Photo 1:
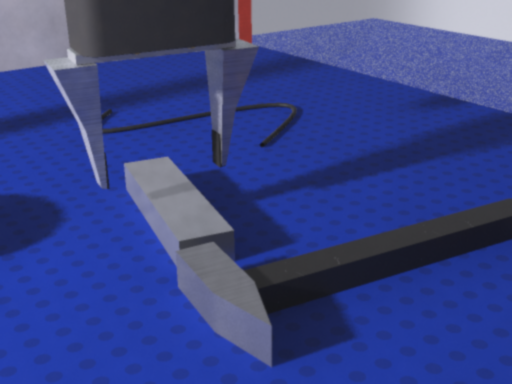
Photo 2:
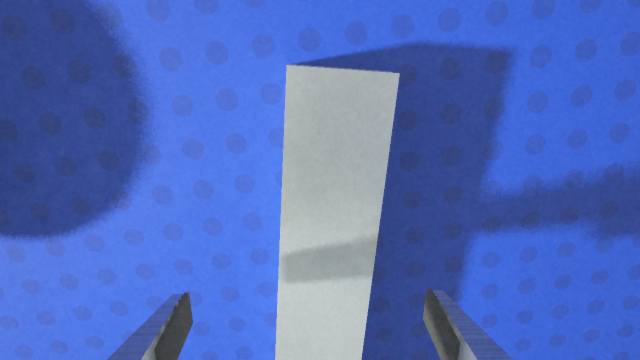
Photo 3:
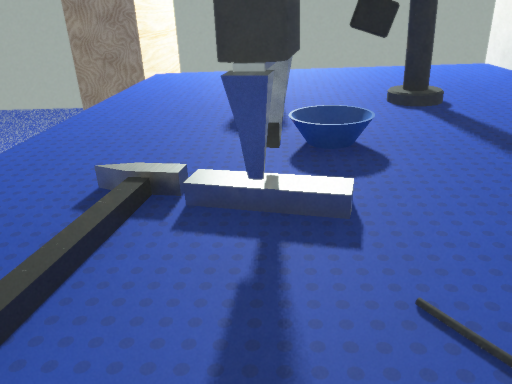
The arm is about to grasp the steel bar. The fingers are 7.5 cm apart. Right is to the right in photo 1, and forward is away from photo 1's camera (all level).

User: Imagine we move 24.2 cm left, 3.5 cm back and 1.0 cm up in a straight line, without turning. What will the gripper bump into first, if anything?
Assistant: Nothing
